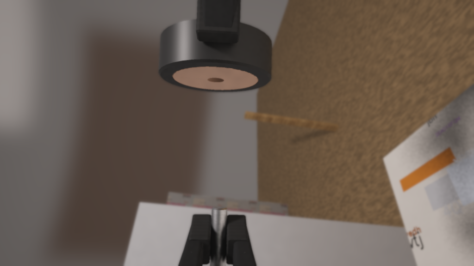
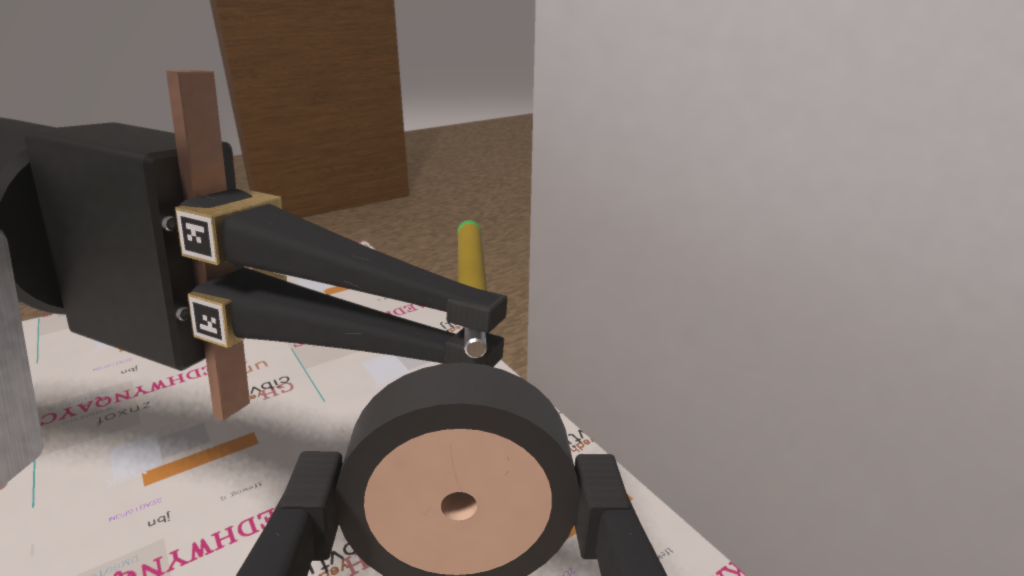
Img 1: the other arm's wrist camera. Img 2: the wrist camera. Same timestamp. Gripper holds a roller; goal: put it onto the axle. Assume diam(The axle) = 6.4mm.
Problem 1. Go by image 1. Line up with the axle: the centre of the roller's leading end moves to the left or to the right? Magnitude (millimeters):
3.3 mm right
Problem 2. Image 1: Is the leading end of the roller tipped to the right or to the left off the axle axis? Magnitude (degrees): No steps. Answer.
0.0°
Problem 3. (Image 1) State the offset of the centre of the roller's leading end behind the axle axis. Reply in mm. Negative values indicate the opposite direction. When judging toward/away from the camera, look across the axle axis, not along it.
-4.6
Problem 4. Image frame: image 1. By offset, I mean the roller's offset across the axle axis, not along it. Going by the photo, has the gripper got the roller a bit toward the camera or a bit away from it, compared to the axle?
A bit toward the camera, 4.6 mm.
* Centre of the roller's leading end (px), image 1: (215, 80)
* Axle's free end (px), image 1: (219, 207)
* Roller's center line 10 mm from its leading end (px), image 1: (216, 56)
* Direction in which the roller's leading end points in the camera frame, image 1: [-0.03, 1.00, -0.08]
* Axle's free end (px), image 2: (475, 349)
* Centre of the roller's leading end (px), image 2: (460, 455)
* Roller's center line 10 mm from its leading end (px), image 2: (459, 488)
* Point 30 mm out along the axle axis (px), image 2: (478, 408)
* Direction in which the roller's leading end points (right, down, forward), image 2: [-0.06, -0.39, 0.92]
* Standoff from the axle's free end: 51.7 mm
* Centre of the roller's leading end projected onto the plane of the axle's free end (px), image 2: (460, 339)
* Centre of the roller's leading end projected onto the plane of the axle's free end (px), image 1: (211, 209)
